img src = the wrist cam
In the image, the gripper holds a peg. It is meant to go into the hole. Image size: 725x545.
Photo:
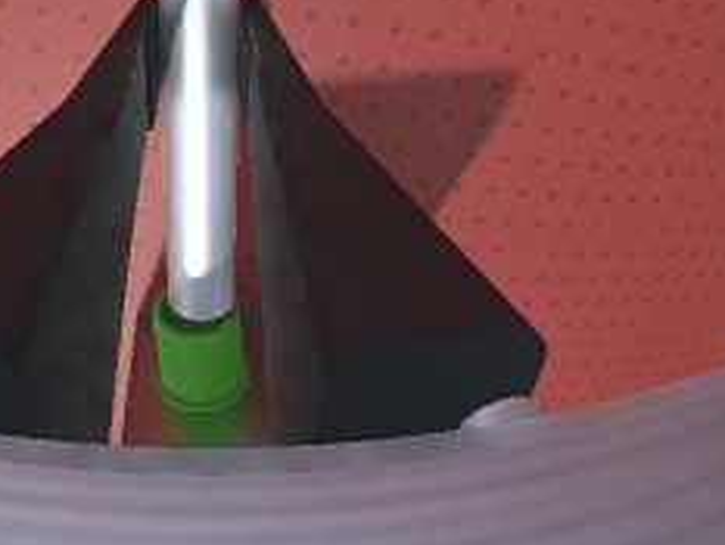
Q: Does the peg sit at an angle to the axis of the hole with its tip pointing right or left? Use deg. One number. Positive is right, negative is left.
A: -3

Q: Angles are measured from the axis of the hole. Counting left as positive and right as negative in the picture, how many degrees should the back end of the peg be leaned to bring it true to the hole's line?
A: 3°

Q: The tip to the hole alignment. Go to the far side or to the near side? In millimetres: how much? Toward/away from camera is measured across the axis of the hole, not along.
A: 1 mm to the far side

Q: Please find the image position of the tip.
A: (201, 303)

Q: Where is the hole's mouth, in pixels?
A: (195, 308)

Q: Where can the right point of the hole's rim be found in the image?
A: (232, 305)

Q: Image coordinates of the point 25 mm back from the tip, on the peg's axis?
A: (200, 217)

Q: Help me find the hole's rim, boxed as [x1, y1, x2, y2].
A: [159, 284, 232, 333]

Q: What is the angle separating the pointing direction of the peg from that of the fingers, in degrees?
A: 90

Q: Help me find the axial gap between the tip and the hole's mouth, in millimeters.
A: 3

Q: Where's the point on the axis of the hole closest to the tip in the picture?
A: (195, 299)

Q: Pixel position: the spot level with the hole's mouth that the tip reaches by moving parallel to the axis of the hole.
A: (202, 311)

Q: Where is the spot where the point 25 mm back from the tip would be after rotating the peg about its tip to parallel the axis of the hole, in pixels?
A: (194, 217)
